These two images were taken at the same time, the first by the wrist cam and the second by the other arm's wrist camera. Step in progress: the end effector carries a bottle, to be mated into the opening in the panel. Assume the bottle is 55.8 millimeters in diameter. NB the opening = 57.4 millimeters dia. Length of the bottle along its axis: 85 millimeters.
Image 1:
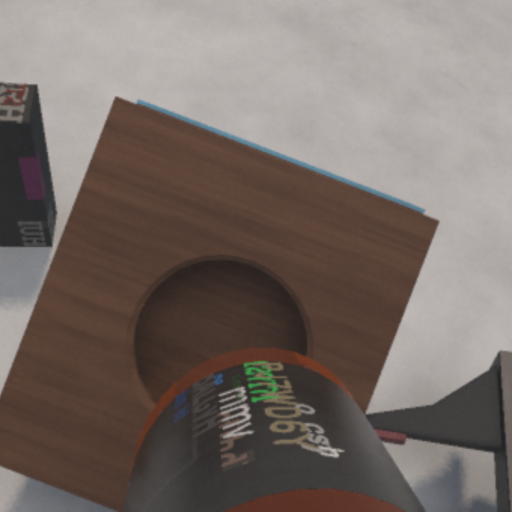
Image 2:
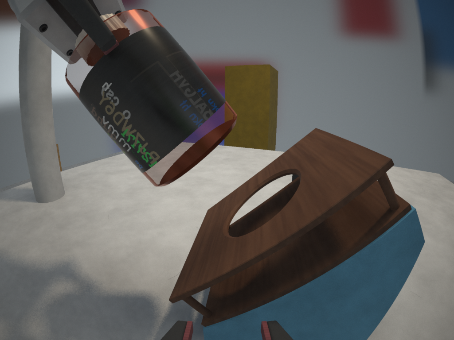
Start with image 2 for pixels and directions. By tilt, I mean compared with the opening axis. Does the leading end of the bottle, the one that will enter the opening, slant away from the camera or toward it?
away
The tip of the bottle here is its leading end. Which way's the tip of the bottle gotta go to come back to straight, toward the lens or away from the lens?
Toward
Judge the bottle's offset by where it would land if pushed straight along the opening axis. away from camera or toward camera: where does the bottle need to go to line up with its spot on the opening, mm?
away from camera, 15.7 mm
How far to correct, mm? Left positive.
-8.9 mm
